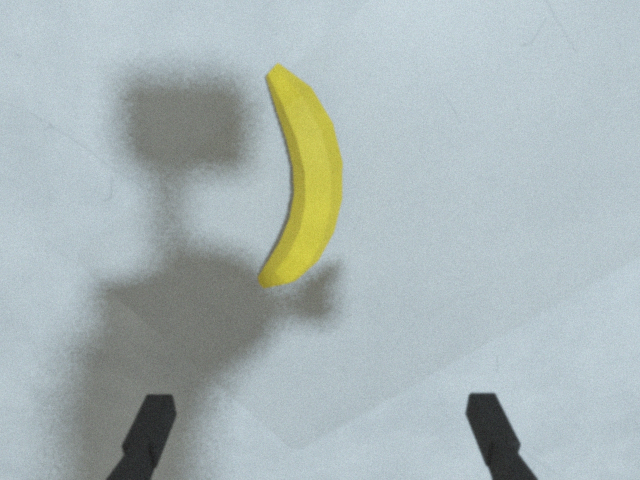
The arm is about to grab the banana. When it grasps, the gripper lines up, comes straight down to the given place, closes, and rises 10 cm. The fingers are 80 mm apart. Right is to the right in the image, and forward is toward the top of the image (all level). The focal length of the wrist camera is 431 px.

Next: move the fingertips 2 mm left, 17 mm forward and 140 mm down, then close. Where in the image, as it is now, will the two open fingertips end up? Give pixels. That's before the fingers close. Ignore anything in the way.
(244, 189) and (388, 188)

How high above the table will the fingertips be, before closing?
7 mm

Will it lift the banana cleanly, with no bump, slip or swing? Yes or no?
Yes

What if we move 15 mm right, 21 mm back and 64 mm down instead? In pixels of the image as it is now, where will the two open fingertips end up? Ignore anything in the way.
(262, 328) and (448, 327)

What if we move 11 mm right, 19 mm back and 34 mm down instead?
(240, 372) and (460, 371)
